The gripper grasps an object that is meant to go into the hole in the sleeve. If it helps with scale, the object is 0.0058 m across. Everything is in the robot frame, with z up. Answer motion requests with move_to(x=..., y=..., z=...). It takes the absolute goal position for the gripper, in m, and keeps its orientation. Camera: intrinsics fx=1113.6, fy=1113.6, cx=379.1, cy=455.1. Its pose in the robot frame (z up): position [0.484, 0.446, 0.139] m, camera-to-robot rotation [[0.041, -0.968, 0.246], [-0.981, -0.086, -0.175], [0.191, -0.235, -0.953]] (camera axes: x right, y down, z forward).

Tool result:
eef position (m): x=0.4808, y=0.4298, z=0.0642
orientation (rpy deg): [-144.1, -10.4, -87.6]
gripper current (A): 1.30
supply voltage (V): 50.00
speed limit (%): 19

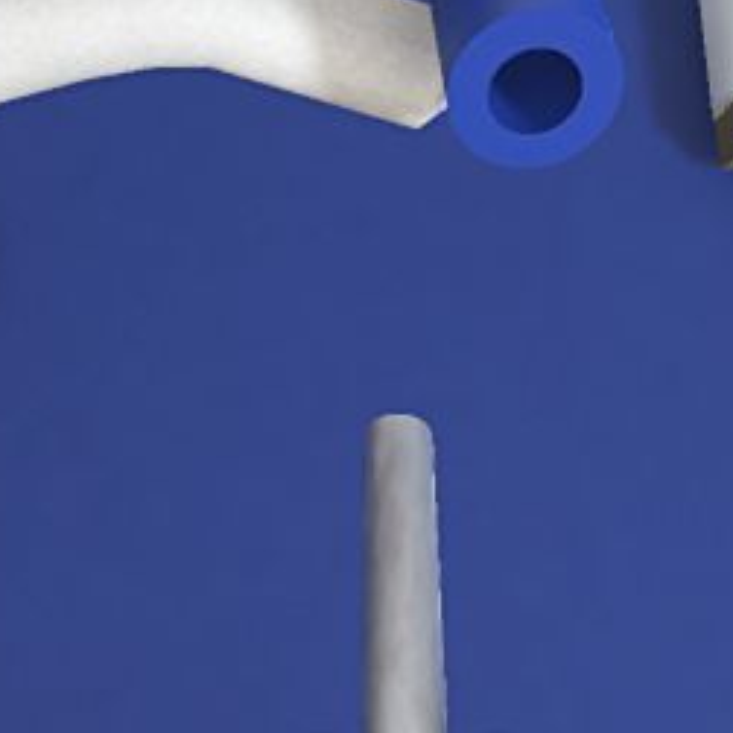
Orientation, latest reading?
[-144.1, -10.4, -87.6]
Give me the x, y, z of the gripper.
x=0.4808, y=0.4298, z=0.0642
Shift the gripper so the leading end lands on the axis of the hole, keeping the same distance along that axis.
move_to(x=0.4956, y=0.4275, z=0.0927)
